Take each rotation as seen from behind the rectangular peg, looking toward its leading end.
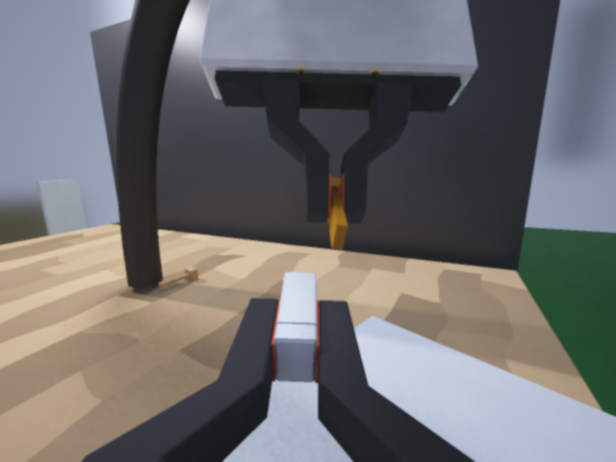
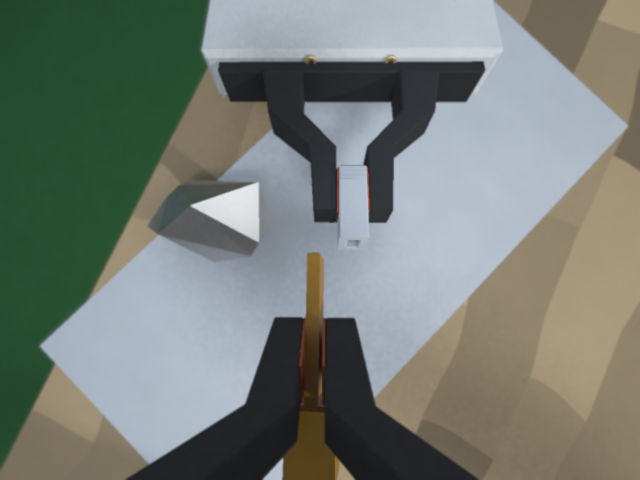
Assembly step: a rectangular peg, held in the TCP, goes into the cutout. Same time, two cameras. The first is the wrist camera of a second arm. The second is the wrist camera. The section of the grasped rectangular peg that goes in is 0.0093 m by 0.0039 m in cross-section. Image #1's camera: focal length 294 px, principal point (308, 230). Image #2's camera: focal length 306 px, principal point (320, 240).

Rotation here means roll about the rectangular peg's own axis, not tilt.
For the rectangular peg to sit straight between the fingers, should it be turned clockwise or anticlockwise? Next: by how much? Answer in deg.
7° clockwise
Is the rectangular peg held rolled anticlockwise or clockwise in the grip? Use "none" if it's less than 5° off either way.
Anticlockwise
